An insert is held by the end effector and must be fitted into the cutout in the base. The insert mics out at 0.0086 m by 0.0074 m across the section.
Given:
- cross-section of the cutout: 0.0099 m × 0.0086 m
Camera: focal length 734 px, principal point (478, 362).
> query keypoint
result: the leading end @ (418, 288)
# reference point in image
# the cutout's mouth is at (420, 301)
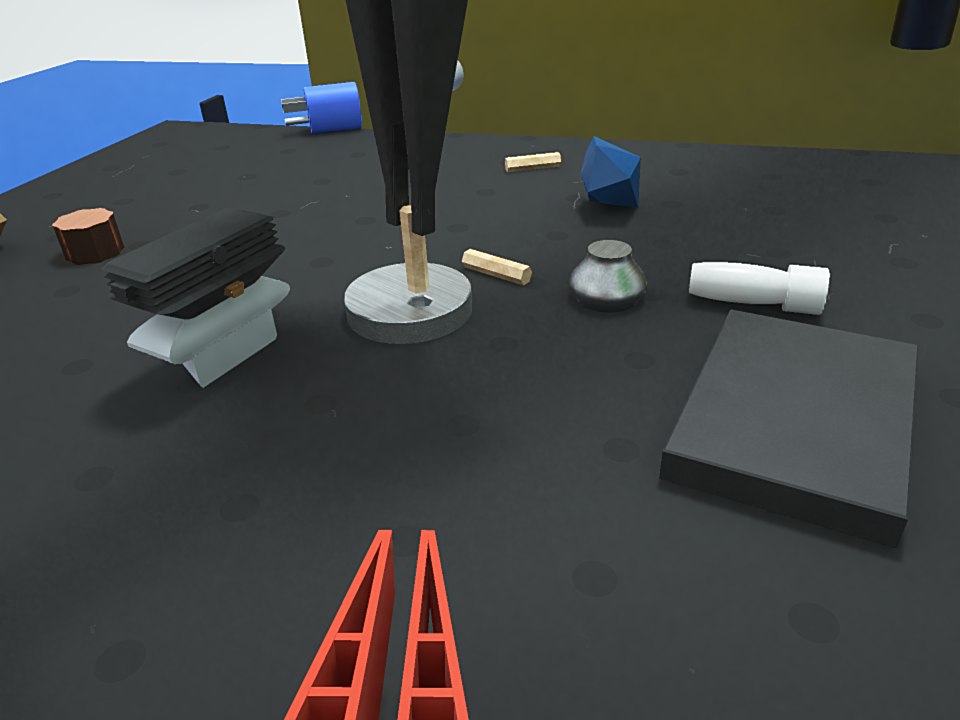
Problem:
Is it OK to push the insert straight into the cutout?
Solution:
Yes. It's lined up and straight, so slide it straight in.
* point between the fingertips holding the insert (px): (410, 227)
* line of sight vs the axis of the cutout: 62°
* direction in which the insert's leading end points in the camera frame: [0.04, 0.83, 0.55]
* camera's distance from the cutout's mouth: 29.2 cm
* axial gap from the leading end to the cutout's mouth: 5.7 mm
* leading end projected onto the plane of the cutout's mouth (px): (420, 301)
